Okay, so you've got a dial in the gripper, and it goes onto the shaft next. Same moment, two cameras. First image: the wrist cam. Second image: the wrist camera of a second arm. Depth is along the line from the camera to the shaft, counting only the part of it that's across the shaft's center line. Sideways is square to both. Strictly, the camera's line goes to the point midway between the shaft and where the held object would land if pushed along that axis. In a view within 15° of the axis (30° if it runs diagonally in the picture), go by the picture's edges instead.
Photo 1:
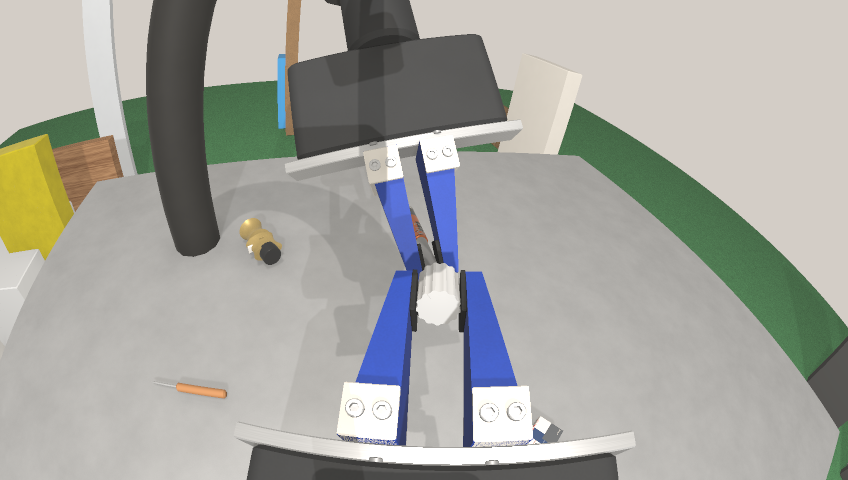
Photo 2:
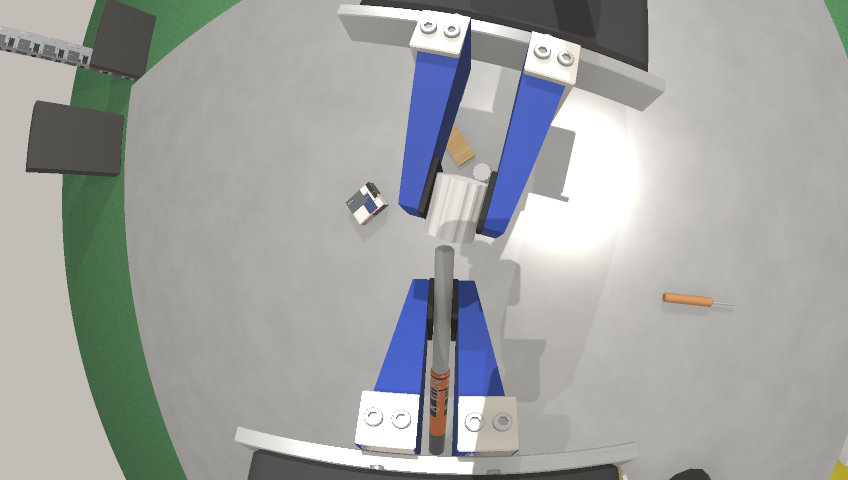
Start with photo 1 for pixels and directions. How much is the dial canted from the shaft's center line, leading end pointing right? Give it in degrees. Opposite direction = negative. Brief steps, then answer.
Leading end at (438, 279)
10 mm back along its center line: (438, 293)
If it were straight, that would be at (443, 290)
The difference has a component of 5.8 px left
At about 2.46 px/mm, that's 5.8 / 2.46 = 2.4 mm
Its tail end leans asin(2.4 / 10) = 14° that way, so its leading end points right
Final answer: 14
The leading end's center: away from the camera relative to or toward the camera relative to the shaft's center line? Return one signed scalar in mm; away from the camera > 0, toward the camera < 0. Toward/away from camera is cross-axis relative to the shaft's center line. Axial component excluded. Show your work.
Photo 1: leading end at (438, 279), shaft at (440, 288)
Photo 2: leading end at (448, 234), shaft at (444, 248)
Let g be the gap along the axis, d the offset away from photo 1's camera, and s the offset to the right in photo 1
s ≈ 0.9 mm
In photo 1 it looks -3.6 mm out along the axis: 0.5 g + 0.87 d = -3.6
In photo 2 it looks 4.8 mm out along the axis: 0.91 g + 0.4 d - 0.08 s = 4.8
Solving: g = 9.6 mm, d = -9.7 mm
Final answer: -9.7
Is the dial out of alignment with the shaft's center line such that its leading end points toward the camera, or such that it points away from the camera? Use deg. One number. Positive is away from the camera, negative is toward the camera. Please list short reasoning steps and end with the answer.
Leading end at (438, 279)
10 mm back along its center line: (438, 293)
If it were straight, that would be at (443, 290)
The difference has a component of 1.3 px away from the camera
At about 2.1 px/mm, that's 1.3 / 2.1 = 0.6 mm
Its tail end leans asin(0.6 / 10) = 3° that way, so its leading end points toward the camera
Final answer: -3
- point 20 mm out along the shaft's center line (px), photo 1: (449, 310)
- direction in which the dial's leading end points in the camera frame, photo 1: [0.05, -0.47, 0.88]
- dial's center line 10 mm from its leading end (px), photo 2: (455, 206)
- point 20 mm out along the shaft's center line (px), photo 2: (446, 197)
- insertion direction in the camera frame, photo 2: [0.00, 0.92, 0.39]
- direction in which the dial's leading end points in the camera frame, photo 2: [-0.23, 0.93, 0.29]
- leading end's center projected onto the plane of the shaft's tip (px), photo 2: (447, 259)
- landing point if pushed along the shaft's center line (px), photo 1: (434, 270)
